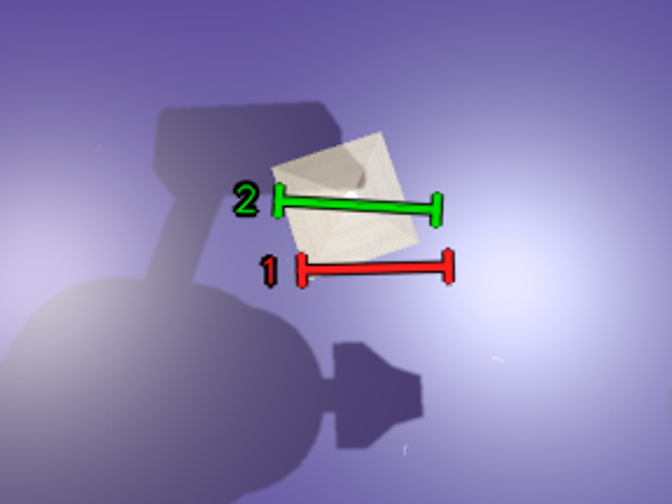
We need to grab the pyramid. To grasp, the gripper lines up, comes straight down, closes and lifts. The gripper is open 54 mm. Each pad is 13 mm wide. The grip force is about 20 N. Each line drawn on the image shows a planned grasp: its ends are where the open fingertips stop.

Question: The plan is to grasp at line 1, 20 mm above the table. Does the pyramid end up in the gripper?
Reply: No.
